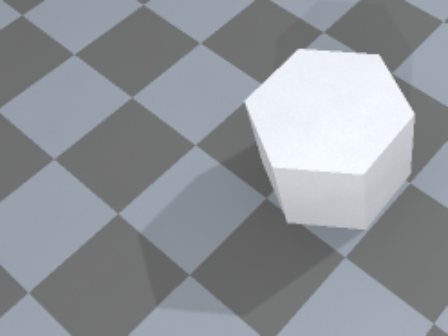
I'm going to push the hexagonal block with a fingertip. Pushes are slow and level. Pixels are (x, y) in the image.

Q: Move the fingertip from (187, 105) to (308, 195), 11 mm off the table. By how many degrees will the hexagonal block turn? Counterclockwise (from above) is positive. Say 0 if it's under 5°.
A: 34
